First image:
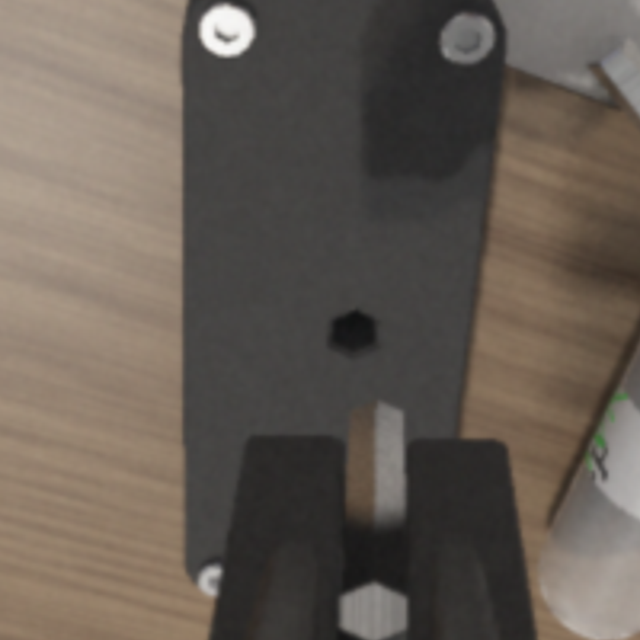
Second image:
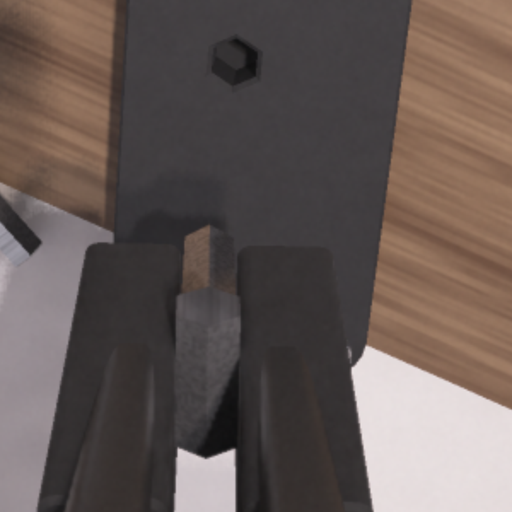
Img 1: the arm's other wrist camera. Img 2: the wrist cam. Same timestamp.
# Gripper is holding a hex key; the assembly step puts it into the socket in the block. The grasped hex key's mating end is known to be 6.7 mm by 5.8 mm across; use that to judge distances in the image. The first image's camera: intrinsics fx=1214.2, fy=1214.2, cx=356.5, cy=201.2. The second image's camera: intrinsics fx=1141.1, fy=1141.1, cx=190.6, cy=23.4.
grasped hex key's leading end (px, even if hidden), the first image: (376, 421)
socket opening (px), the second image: (234, 64)
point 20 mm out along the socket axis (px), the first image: (365, 426)

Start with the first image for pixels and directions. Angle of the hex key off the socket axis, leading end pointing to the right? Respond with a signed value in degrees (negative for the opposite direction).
5

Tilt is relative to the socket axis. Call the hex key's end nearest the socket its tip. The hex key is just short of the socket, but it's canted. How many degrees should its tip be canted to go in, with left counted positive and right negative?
+5°
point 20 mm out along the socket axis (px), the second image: (222, 115)
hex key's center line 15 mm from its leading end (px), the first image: (375, 517)

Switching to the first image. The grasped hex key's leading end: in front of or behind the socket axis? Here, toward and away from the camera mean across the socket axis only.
in front

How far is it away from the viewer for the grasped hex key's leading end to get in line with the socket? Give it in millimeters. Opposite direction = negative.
11.7
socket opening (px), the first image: (355, 334)
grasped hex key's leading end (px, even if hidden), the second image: (209, 248)

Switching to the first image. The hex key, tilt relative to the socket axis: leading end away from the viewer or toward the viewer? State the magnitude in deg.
1° away
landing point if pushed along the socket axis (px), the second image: (231, 139)

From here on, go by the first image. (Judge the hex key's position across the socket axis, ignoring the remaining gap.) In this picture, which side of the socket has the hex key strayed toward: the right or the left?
It has strayed toward the right.

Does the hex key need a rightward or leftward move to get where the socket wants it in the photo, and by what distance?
Leftward, 1.4 mm
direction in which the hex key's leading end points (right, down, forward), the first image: [0.02, -0.48, 0.88]
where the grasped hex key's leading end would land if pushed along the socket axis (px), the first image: (357, 262)
